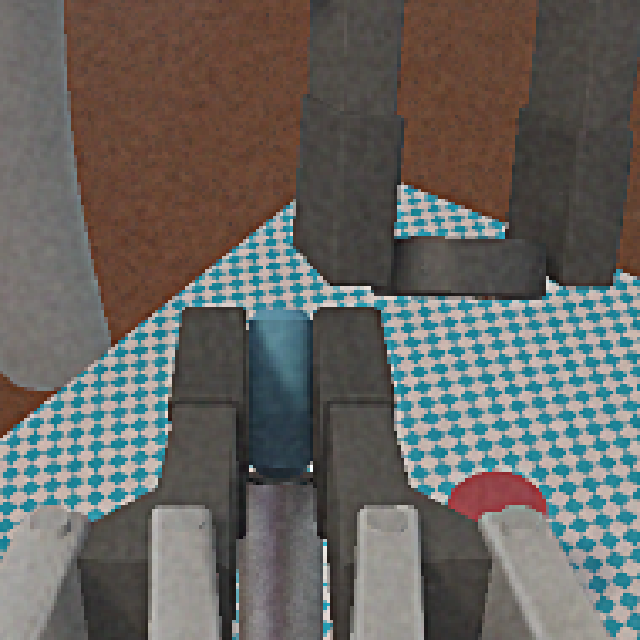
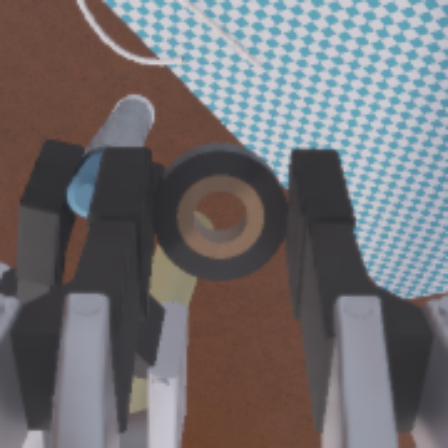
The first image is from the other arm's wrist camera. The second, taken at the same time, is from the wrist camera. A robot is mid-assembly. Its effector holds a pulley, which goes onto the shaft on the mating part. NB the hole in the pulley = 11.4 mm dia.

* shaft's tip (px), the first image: [280, 307]
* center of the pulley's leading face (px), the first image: [457, 298]
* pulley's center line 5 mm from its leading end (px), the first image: [458, 267]
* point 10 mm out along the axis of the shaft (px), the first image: [280, 243]
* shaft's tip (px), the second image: [87, 198]
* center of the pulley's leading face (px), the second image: [219, 205]
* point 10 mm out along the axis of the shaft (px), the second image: [81, 210]
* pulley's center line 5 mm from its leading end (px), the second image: [220, 212]
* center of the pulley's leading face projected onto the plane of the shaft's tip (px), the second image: [219, 203]
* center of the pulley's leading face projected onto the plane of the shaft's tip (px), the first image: [457, 307]
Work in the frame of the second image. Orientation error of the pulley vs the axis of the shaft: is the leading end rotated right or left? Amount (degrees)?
left, 1°
